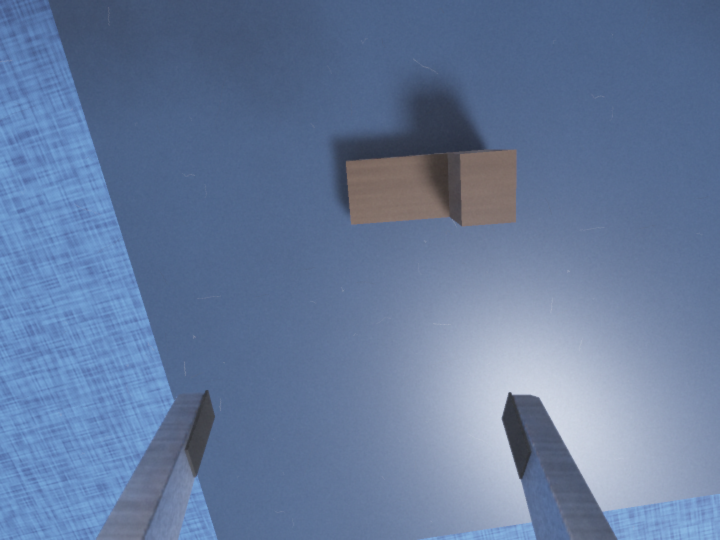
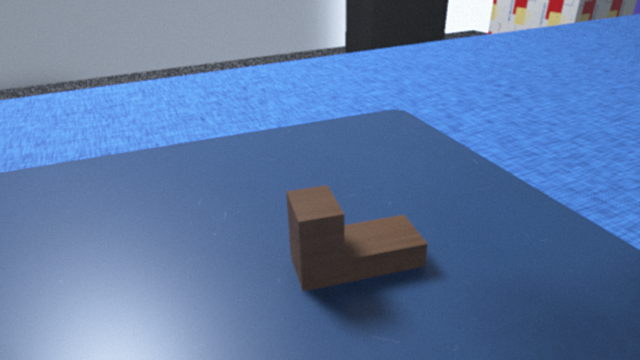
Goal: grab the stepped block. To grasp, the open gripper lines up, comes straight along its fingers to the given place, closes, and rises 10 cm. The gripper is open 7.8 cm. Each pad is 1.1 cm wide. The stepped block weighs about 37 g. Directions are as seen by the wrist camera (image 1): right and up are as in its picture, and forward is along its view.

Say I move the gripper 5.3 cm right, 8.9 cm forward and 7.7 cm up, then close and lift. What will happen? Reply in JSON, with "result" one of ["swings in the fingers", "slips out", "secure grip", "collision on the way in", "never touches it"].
{"result": "secure grip"}
